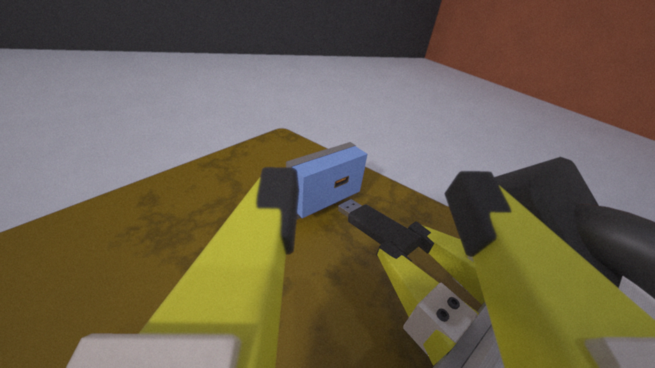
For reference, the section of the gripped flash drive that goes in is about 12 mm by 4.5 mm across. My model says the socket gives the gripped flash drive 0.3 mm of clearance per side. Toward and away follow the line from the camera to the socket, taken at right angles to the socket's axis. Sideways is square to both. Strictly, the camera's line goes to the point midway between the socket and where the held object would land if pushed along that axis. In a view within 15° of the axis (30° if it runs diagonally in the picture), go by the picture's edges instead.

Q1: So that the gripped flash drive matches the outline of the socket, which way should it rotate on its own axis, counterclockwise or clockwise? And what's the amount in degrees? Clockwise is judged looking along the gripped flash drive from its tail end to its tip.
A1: 0.0°
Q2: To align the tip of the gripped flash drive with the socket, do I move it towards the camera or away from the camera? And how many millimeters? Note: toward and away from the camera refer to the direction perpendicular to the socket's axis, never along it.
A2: 8.7 mm away
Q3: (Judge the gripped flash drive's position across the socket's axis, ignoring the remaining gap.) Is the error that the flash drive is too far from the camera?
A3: No
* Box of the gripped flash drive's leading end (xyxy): [338, 198, 351, 210]
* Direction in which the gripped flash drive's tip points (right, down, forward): [-0.63, -0.38, 0.67]
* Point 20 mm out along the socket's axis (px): (359, 196)
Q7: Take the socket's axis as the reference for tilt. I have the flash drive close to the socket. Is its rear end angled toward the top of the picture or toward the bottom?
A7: Top
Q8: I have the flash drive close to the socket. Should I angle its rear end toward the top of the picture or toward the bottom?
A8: Bottom
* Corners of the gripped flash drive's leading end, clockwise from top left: (338, 205), (351, 198), (350, 204), (338, 210)
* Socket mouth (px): (341, 181)
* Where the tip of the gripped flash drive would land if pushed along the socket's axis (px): (326, 189)
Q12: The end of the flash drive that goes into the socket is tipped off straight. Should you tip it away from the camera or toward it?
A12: toward
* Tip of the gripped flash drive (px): (344, 204)
